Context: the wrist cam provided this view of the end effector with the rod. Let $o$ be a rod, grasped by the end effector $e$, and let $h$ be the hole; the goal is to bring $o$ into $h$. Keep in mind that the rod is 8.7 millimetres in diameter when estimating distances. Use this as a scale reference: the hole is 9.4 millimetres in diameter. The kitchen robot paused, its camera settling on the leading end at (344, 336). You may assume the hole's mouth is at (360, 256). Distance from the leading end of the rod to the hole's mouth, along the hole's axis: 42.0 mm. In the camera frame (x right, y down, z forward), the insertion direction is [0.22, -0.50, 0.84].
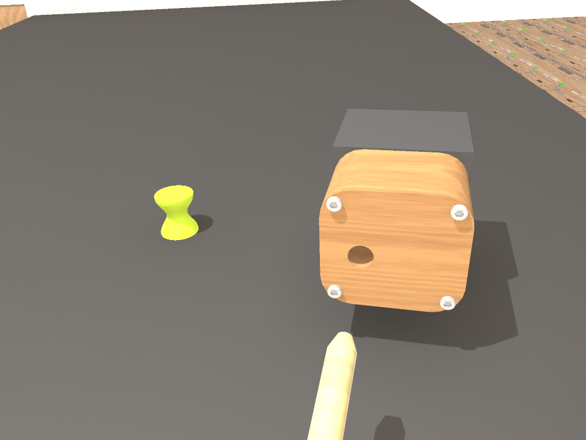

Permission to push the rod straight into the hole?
Not yet. Tilt the rod's rear end 12° towards the camera, pivoting on its leading end. Then push it straight in.
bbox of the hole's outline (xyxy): [347, 245, 373, 267]
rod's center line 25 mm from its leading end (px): (329, 414)
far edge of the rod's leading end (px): (343, 341)
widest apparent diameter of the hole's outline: 26 px
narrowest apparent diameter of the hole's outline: 21 px
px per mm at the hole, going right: 2.8
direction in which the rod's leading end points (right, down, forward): [0.22, -0.66, 0.72]
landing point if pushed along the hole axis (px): (360, 257)
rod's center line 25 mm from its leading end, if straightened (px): (331, 403)
